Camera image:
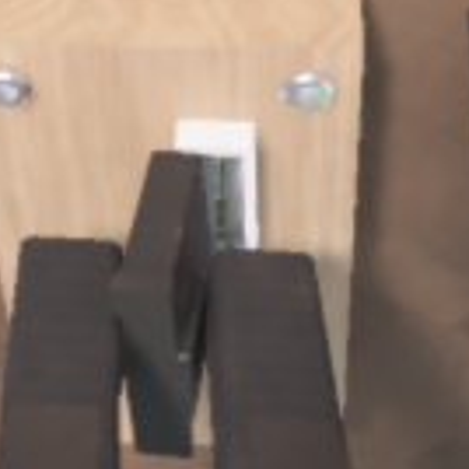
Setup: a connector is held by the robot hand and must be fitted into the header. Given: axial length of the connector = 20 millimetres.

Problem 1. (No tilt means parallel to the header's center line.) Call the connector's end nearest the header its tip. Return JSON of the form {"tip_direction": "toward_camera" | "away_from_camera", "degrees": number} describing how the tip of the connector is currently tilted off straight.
{"tip_direction": "away_from_camera", "degrees": 7}
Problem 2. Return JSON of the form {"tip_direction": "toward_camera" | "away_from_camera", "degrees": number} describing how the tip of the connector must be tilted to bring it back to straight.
{"tip_direction": "toward_camera", "degrees": 7}
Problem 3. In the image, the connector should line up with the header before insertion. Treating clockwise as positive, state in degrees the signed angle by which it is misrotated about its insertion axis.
-3°
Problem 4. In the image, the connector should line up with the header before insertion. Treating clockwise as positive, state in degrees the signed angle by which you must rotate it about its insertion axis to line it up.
+3°
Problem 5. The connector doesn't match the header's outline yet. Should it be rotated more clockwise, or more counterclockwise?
It should be rotated more clockwise.
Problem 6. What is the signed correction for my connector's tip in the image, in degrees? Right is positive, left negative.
-7°
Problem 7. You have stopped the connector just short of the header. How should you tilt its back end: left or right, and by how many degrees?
Right, 7°
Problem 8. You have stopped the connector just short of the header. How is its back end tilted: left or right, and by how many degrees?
Left, 7°
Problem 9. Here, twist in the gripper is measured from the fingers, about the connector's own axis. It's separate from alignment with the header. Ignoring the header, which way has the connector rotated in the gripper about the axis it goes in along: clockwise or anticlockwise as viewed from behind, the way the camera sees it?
anticlockwise
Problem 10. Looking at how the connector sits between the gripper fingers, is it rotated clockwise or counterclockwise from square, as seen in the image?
Counterclockwise
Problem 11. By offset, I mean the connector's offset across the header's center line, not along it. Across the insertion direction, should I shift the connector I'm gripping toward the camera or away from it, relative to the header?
I should shift it away from the camera.
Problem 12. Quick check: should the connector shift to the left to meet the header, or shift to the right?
It should shift to the right.
